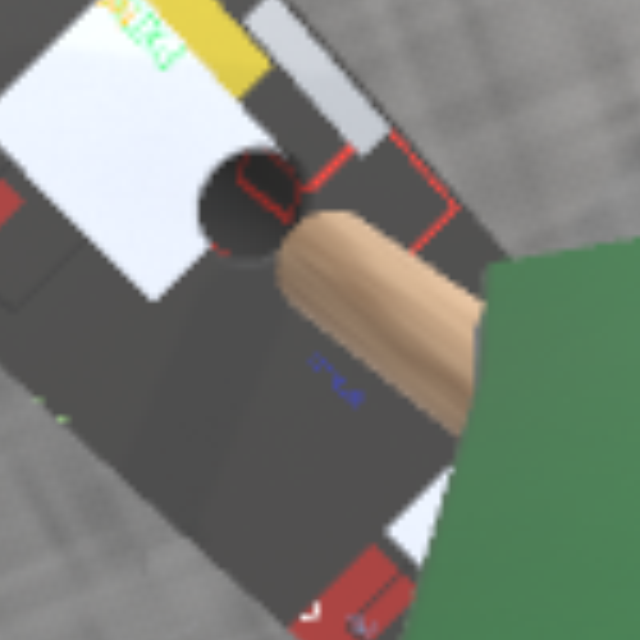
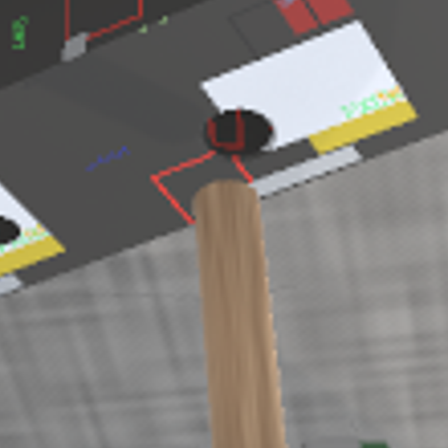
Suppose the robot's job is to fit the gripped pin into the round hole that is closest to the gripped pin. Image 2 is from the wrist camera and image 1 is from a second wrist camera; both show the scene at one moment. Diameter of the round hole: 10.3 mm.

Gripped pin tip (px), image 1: (326, 262)
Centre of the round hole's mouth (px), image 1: (254, 207)
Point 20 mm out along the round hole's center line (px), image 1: (347, 283)
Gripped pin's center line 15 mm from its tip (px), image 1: (405, 320)
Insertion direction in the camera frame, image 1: [-0.47, -0.33, 0.82]
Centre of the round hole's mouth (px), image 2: (237, 136)
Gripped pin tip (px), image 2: (226, 201)
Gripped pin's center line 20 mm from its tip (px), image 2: (237, 317)
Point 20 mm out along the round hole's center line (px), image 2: (245, 243)
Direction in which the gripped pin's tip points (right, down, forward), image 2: [-0.08, -0.80, 0.59]
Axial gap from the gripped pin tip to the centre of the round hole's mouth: 10.9 mm
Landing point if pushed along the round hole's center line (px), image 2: (222, 145)
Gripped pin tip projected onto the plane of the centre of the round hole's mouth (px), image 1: (277, 222)

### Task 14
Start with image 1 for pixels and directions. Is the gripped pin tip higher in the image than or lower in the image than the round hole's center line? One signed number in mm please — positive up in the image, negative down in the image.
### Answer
-1.8
